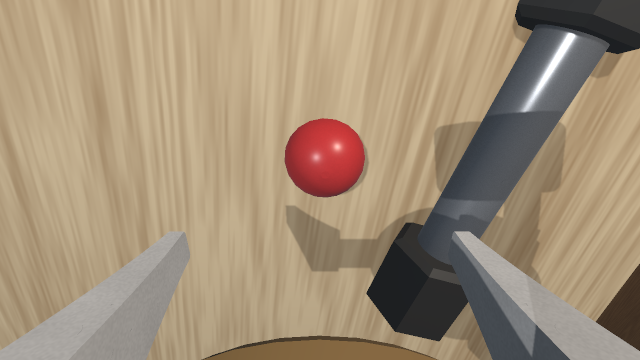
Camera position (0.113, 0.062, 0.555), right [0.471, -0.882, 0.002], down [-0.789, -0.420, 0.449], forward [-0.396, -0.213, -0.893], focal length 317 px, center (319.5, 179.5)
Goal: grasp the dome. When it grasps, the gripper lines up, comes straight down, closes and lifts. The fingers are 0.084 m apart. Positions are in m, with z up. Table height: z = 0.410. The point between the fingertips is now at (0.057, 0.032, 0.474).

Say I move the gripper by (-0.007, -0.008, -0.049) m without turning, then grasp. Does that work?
No.

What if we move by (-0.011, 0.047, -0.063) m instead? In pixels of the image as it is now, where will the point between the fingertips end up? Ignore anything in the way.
(221, 139)

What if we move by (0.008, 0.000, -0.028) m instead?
(329, 182)

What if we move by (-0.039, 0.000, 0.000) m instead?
(269, 318)

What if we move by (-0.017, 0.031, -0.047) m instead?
(240, 179)

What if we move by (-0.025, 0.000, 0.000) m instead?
(285, 294)

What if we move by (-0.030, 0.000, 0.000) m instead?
(279, 303)

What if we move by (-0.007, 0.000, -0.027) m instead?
(311, 214)

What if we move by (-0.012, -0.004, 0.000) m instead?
(312, 271)
